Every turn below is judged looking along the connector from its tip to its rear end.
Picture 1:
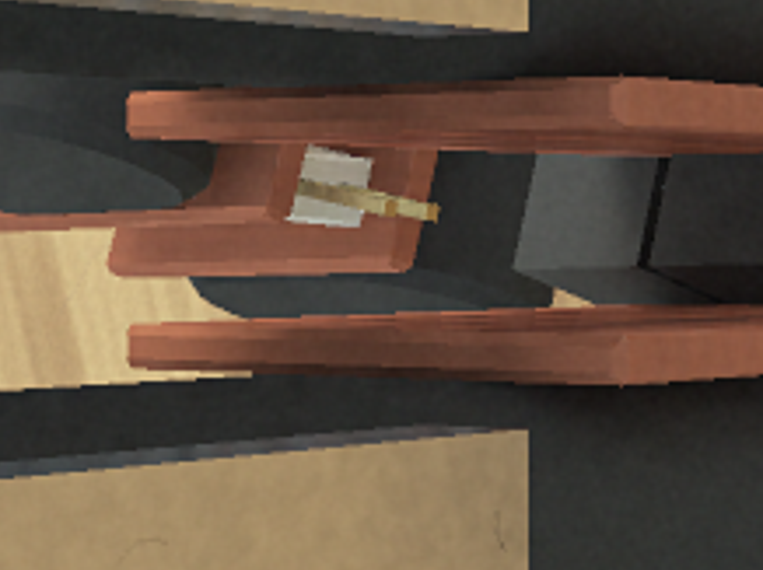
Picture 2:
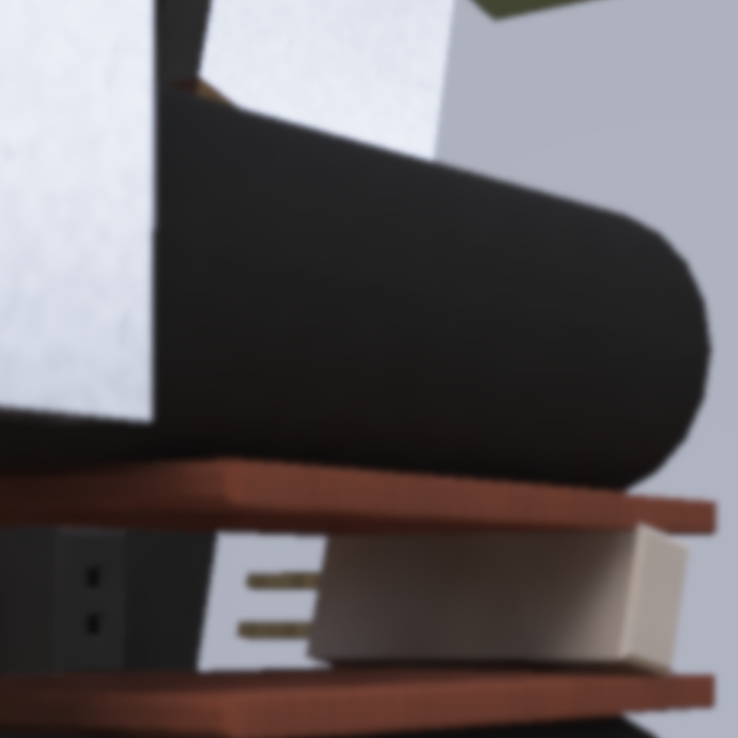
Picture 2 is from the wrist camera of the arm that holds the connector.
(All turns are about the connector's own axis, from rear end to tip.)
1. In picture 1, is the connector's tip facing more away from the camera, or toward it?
toward

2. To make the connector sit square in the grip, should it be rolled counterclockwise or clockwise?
clockwise
